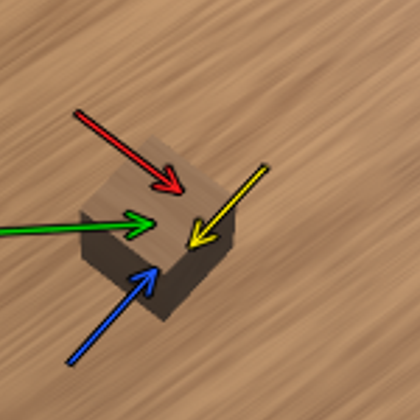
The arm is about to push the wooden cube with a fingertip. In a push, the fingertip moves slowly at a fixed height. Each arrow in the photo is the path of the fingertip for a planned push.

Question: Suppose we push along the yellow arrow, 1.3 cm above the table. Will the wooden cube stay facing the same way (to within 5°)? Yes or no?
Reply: No
